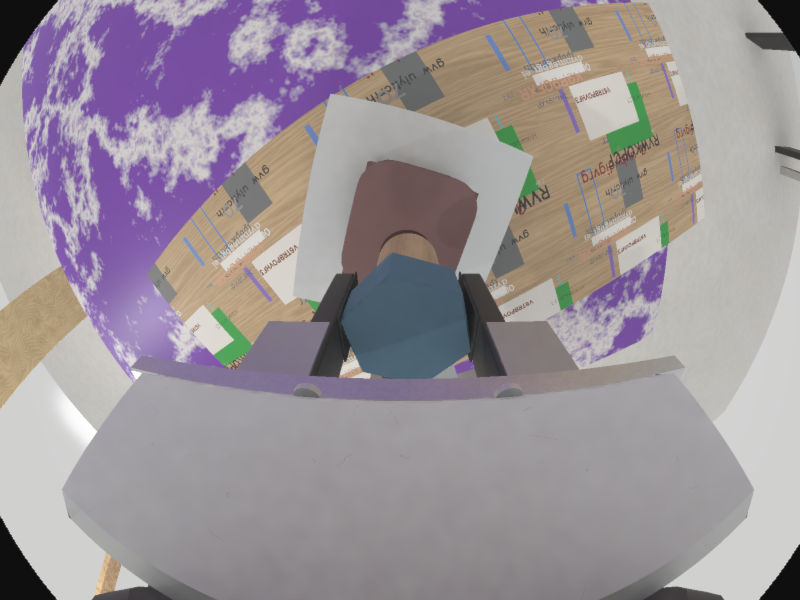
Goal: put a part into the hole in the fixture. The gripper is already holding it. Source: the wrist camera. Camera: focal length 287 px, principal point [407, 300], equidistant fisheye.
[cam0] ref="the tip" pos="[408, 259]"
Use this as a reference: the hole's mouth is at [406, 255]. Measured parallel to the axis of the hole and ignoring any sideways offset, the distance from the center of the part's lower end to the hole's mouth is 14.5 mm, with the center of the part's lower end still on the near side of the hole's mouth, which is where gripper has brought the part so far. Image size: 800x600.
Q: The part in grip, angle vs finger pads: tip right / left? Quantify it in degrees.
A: 0°
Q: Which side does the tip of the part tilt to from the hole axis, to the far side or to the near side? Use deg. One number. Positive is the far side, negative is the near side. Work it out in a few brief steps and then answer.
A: If it were straight, the part would be seen about 21° from end-on
It's seen about 21° from end-on
Its rear end leans 21 - 21 = 0°
Answer: 0
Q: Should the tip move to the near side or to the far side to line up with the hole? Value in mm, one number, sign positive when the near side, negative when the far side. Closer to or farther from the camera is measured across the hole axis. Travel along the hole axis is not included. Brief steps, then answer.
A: Tip at [408, 259], hole at [406, 255]
Gap along the axis ≈ 14.5 mm
Pushed straight in, it lands at [406, 249]
Its miss has a component of 5.8 px to the near side
Scale that way ≈ 1.85 px/mm
Offset = 5.8 / 1.85 = 3.1 mm
Answer: -3.1
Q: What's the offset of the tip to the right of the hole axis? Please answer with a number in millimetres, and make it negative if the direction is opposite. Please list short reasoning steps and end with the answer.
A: Tip at [408, 259], hole at [406, 255]
Gap along the axis ≈ 14.5 mm
Pushed straight in, it lands at [406, 249]
Its miss has a component of 1.1 px right
Scale that way ≈ 1.98 px/mm
Offset = 1.1 / 1.98 = 0.6 mm
Answer: 0.6
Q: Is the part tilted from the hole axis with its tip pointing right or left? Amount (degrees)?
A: 3° right
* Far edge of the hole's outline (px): [409, 278]
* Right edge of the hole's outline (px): [432, 251]
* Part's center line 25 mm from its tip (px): [408, 282]
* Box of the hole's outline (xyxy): [379, 229, 432, 279]
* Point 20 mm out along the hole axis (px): [408, 270]
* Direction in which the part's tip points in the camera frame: [0.00, -0.48, 0.88]
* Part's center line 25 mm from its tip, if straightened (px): [411, 282]
